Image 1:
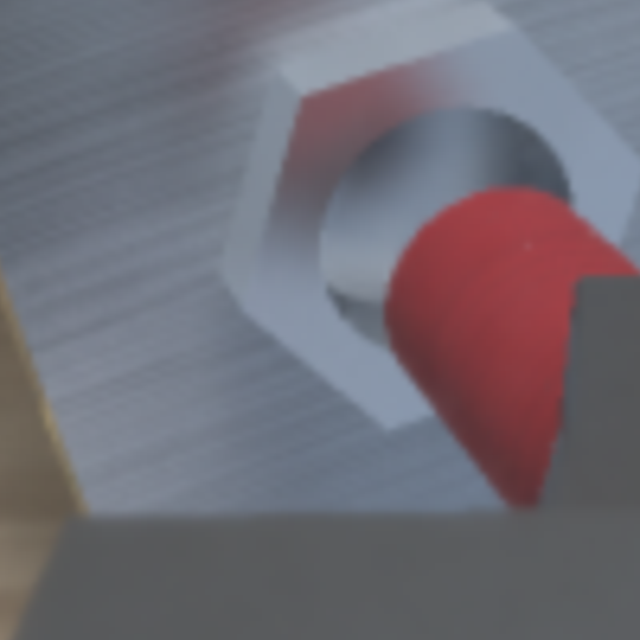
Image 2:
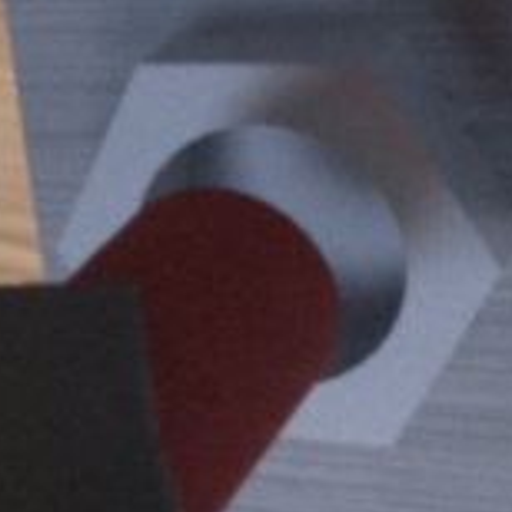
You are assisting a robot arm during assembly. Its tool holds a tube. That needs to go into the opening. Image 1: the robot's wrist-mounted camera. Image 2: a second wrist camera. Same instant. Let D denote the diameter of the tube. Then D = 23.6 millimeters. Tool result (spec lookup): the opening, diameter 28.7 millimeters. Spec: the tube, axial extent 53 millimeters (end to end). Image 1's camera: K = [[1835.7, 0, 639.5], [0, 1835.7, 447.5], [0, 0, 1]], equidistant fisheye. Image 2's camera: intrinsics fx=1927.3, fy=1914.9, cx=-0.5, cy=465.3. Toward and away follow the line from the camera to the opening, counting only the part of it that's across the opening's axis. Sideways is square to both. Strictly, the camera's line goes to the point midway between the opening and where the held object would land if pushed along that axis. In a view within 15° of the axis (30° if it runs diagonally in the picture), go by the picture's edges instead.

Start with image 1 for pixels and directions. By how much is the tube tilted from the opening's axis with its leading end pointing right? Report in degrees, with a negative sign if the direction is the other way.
0

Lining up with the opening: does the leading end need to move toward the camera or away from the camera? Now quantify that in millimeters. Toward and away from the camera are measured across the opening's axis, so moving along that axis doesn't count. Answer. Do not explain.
Toward, 1.2 mm

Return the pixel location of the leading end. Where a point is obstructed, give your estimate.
(495, 297)

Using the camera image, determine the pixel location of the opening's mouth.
(449, 235)

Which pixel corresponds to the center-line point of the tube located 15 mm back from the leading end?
(554, 361)

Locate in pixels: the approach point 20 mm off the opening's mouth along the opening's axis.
(519, 310)

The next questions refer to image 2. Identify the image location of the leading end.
(221, 302)

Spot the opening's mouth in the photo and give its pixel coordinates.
(267, 260)

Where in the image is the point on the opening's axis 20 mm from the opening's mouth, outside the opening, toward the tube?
(195, 345)

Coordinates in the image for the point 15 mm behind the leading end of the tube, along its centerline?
(161, 371)

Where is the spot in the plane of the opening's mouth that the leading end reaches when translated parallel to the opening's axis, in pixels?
(268, 247)

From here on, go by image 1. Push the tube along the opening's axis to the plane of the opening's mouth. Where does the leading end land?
(449, 247)
